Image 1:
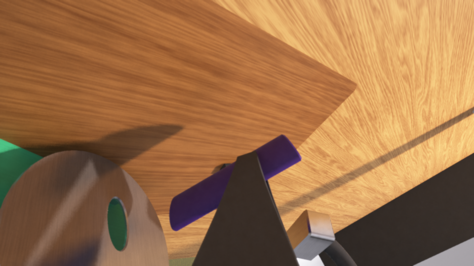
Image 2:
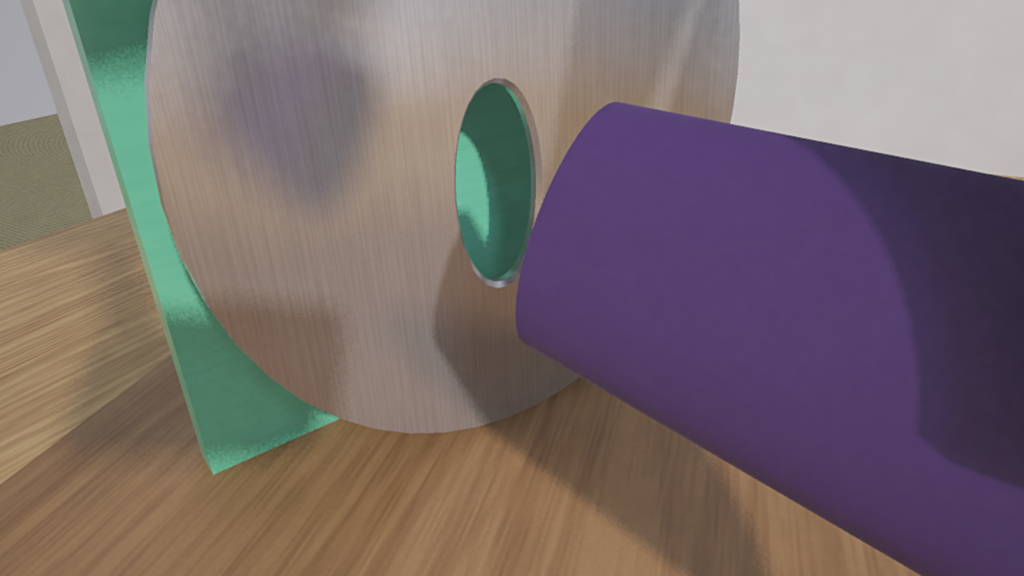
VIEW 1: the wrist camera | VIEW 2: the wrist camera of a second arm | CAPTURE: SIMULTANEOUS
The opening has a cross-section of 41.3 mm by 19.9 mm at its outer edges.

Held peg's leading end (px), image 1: (175, 213)
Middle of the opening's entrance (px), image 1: (118, 222)
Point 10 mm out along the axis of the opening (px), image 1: (130, 216)
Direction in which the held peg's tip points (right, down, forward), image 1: [-0.86, 0.51, 0.07]
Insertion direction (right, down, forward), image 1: [-0.88, 0.48, 0.05]
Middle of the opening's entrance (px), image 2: (500, 189)
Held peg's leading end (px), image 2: (568, 224)
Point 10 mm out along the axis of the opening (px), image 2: (532, 201)
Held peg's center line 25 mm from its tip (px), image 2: (713, 280)
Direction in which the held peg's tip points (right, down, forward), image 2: [-0.64, -0.33, 0.69]
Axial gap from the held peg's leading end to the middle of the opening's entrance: 37.6 mm
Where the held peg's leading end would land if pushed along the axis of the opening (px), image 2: (430, 170)
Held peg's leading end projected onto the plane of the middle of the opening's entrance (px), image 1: (133, 235)
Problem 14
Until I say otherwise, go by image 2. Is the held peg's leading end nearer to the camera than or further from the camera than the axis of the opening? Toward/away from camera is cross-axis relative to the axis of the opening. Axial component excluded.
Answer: Nearer
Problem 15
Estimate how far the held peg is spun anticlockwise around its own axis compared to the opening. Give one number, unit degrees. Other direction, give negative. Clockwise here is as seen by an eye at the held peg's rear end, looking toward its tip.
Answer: -30
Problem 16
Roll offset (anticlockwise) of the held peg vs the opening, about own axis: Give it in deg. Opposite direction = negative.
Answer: -30
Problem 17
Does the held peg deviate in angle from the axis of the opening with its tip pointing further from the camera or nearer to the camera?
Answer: Nearer
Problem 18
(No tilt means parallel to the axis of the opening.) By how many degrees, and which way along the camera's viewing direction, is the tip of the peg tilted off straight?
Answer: 2° toward the camera
